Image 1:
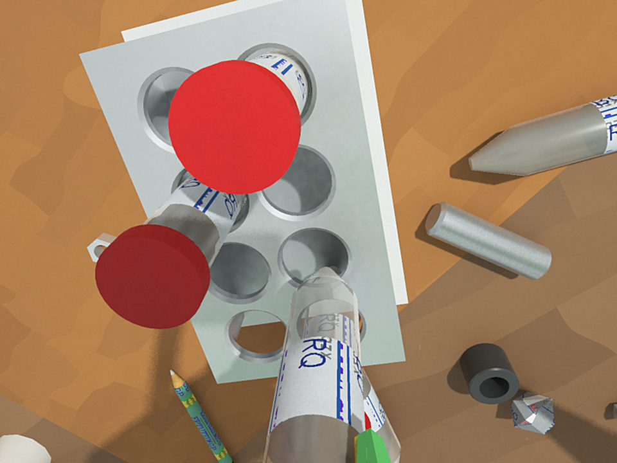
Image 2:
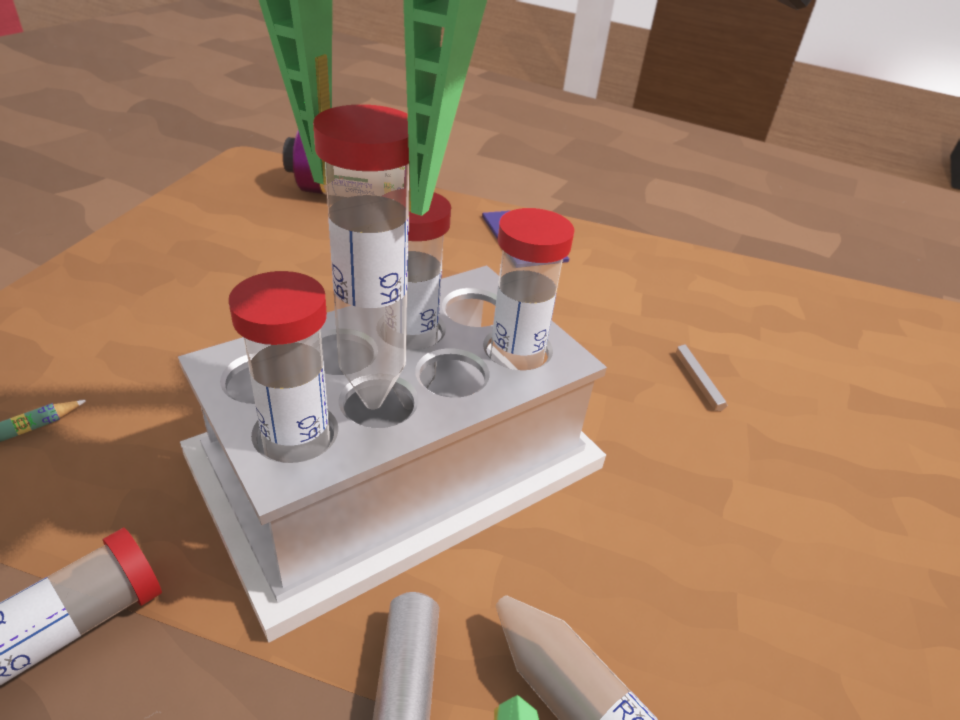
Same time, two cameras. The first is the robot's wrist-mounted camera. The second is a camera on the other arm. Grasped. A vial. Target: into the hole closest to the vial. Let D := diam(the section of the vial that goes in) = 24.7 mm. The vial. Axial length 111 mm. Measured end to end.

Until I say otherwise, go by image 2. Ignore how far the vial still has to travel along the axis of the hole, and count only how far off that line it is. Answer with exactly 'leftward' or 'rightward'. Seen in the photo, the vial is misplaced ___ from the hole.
leftward
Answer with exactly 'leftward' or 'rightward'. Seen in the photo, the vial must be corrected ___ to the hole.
rightward
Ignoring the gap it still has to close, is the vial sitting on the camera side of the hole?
Yes
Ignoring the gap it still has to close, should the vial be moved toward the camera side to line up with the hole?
No
